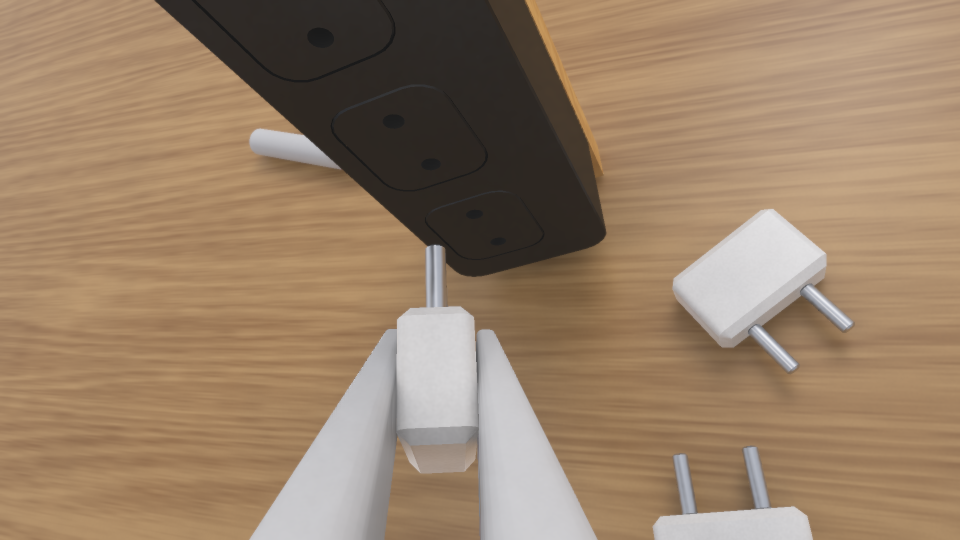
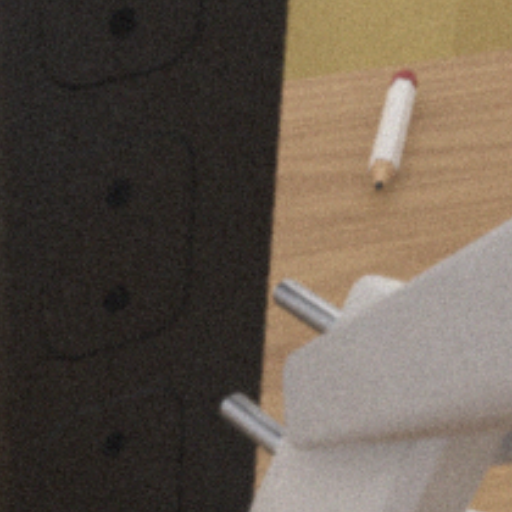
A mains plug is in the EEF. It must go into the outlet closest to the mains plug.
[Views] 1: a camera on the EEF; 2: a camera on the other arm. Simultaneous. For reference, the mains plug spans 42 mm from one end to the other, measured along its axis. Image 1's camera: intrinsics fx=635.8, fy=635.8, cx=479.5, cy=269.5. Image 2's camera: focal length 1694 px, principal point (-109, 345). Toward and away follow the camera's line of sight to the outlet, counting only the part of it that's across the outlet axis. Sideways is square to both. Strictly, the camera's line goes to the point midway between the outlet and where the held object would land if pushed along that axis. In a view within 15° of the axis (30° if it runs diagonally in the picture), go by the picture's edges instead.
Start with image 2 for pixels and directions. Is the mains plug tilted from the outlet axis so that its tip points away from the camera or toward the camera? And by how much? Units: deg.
away, 2 degrees
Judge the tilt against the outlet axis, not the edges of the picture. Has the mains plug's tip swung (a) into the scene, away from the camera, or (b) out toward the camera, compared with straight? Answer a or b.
a
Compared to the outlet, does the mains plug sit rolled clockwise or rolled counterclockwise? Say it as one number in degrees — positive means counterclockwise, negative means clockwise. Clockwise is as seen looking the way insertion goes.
-25
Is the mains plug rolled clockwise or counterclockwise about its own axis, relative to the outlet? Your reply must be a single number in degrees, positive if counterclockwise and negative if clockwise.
-25
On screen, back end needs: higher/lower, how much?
Higher, 2°
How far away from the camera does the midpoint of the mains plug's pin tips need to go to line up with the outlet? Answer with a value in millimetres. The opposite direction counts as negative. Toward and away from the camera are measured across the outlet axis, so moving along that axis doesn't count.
-4.2
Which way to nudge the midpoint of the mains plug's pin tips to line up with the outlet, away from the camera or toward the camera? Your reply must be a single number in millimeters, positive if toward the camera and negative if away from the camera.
4.2
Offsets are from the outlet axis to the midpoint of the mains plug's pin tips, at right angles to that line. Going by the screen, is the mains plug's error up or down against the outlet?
The error is down on the screen.
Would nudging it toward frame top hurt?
No
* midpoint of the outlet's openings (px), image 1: (413, 144)
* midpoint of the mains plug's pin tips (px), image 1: (436, 267)
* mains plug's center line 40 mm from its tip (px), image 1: (440, 449)
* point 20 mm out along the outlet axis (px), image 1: (416, 213)
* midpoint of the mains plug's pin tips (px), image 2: (256, 348)
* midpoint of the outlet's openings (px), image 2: (118, 247)
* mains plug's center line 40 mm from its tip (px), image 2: (441, 480)
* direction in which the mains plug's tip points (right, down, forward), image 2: [-0.42, -0.43, 0.80]
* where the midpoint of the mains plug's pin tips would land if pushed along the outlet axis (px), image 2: (129, 265)
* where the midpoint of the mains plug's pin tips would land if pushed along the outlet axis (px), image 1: (428, 149)
